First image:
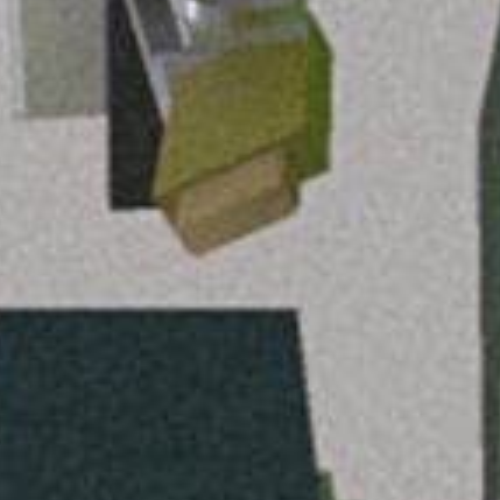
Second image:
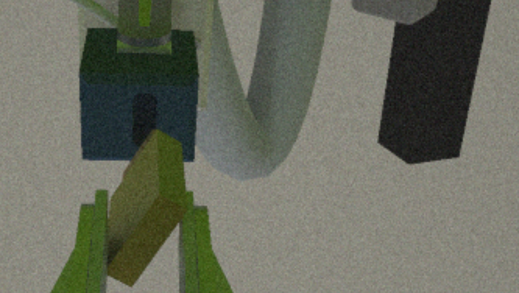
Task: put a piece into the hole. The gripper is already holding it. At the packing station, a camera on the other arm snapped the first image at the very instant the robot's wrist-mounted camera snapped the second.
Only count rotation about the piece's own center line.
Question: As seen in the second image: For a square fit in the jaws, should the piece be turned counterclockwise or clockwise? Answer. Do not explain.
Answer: Counterclockwise
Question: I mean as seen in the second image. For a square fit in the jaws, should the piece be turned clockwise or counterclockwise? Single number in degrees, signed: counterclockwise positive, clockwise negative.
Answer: 31
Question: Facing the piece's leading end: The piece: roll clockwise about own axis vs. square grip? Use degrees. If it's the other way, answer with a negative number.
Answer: -31
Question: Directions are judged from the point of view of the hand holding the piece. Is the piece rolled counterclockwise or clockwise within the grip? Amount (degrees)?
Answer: 31° clockwise
